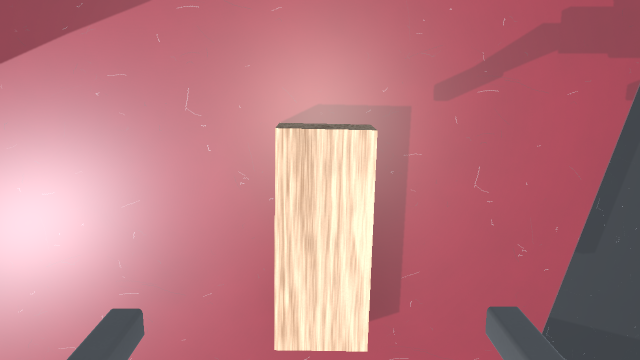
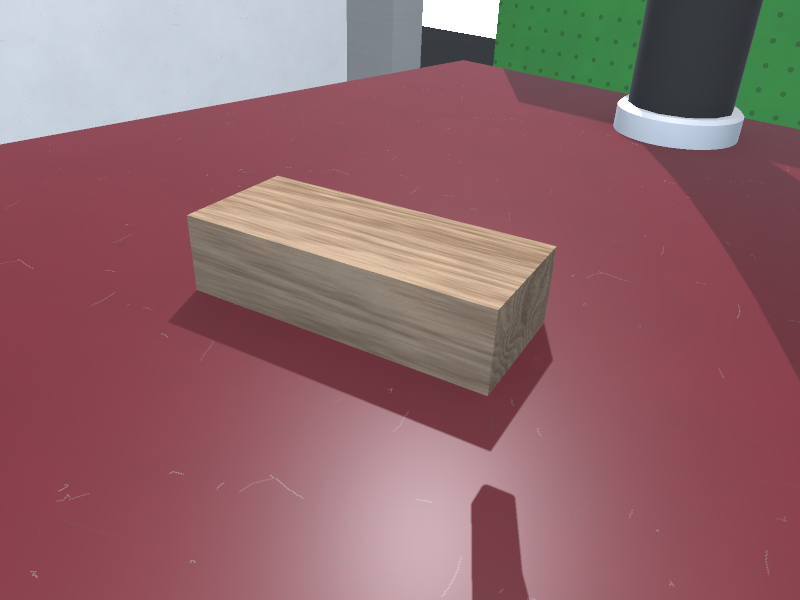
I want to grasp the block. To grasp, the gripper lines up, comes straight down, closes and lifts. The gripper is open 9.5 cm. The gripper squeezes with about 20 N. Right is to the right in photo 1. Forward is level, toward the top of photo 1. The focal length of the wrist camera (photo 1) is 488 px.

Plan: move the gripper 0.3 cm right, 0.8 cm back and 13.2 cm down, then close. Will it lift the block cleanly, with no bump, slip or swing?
No

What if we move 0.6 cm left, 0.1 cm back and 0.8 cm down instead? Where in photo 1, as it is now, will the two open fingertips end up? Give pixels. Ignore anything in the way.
(131, 310) and (454, 308)

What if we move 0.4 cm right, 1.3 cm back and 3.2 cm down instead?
(190, 312) and (463, 311)

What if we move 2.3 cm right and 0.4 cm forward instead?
(227, 310) and (569, 308)

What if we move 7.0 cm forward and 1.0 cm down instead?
(137, 65) and (490, 65)

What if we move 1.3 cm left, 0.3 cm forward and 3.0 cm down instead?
(135, 270) and (417, 269)

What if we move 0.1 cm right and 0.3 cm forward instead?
(146, 311) and (489, 309)
